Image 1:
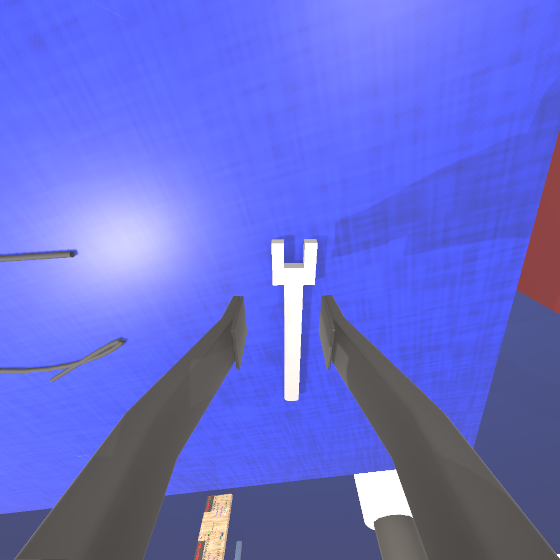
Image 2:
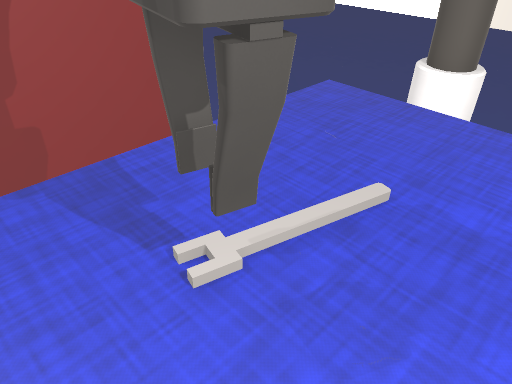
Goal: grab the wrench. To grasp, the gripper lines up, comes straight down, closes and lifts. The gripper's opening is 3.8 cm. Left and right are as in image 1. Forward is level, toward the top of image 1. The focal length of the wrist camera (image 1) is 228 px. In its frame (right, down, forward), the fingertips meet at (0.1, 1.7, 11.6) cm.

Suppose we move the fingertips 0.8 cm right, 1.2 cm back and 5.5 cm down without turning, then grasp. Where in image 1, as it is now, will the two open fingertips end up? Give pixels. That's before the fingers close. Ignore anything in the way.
(268, 283) and (318, 282)

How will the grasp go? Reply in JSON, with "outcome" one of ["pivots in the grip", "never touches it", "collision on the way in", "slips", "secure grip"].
{"outcome": "secure grip"}

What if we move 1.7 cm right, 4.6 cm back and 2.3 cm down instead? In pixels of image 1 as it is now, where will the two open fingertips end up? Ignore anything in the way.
(279, 347) and (334, 346)

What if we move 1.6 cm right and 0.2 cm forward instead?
(276, 310) and (352, 310)
